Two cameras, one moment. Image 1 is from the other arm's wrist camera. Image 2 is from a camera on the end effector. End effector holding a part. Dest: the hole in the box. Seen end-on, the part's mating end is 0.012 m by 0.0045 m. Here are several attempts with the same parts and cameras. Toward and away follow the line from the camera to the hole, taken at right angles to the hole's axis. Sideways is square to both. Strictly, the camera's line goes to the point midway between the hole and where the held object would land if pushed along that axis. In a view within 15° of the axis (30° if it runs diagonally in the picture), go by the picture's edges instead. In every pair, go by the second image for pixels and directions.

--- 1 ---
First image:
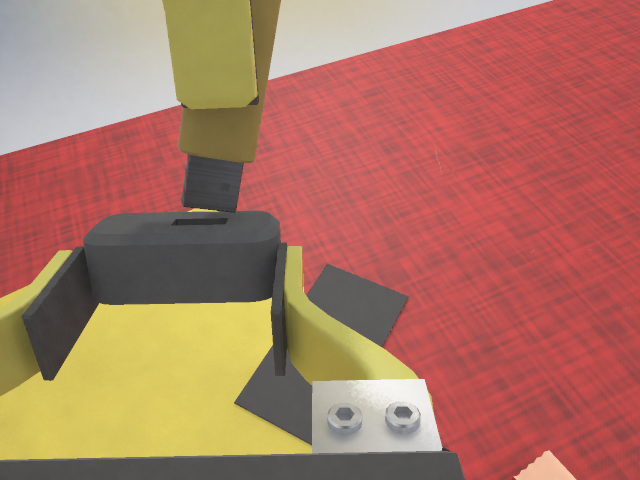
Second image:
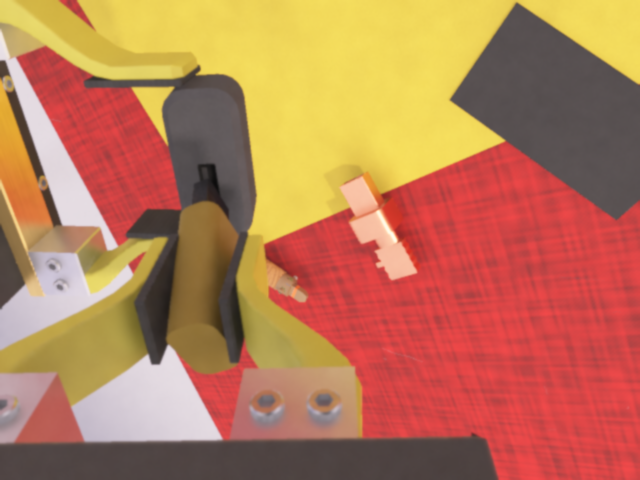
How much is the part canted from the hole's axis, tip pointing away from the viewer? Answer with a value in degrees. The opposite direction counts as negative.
-8.8

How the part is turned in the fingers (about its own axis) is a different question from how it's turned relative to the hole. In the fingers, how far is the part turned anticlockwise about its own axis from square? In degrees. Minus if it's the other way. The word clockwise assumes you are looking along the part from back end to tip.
+16.8

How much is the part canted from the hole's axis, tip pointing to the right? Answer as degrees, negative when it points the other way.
-9.8

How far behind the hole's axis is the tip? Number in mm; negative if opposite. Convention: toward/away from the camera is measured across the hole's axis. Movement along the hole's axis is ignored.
+1.6

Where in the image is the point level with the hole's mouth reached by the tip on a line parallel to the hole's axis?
(213, 191)

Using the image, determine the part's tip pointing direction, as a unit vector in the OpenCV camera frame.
[-0.12, -0.68, 0.72]

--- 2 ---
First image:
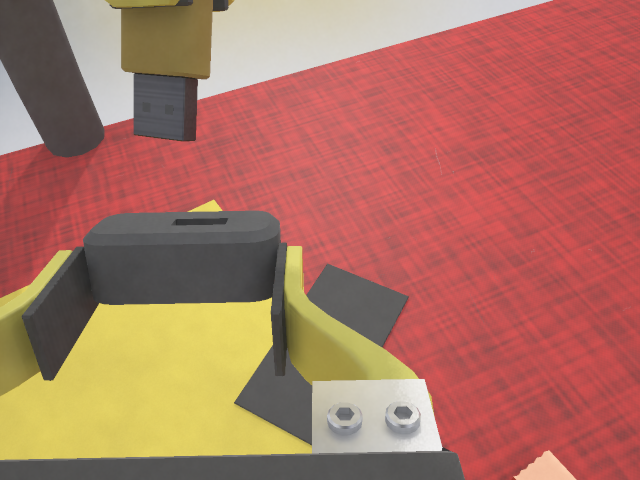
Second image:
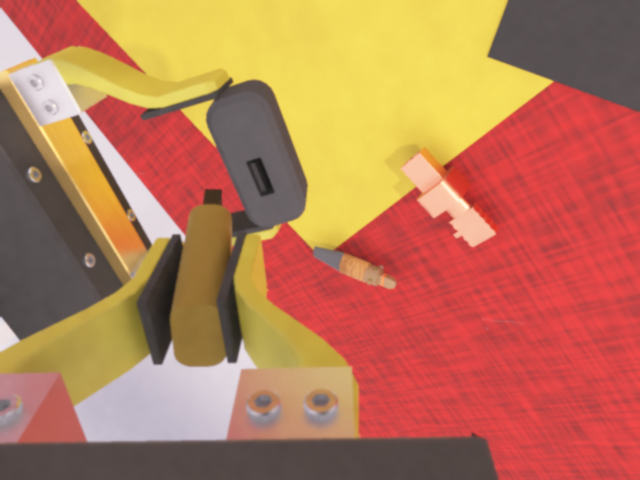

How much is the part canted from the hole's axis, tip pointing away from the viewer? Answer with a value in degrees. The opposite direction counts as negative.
-1.1

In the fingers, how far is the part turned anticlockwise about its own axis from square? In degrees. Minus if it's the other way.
-7.4

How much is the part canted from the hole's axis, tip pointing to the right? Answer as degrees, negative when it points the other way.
-8.3

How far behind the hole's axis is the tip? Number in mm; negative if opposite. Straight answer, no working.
+3.9

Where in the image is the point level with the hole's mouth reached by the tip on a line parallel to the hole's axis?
(227, 177)

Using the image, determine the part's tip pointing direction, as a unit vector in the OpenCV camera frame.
[-0.10, -0.56, 0.82]
